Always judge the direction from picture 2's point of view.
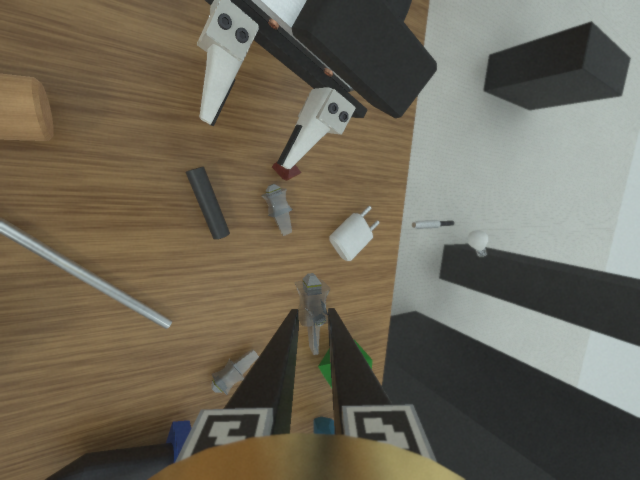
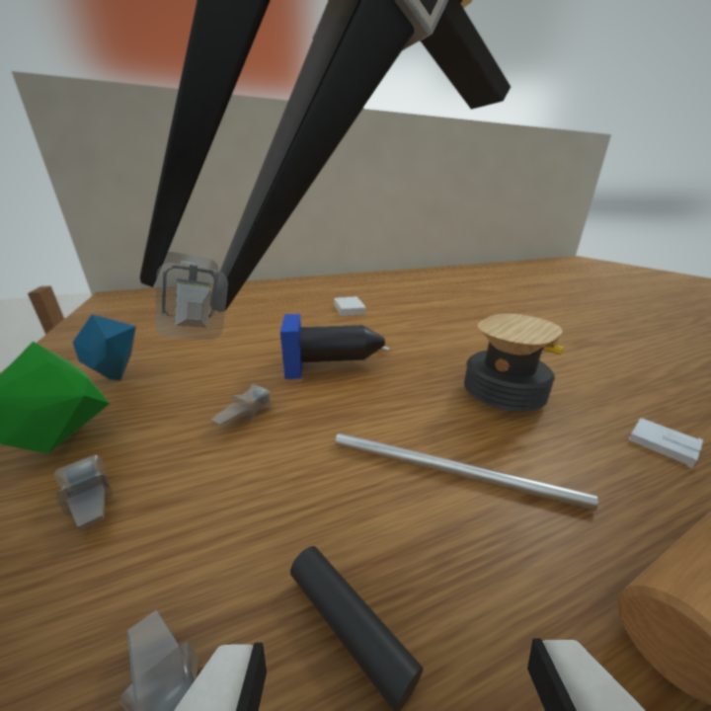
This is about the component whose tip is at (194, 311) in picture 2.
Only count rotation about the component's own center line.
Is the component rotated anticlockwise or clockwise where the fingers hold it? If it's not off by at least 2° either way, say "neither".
anticlockwise
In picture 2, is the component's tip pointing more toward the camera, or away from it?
toward
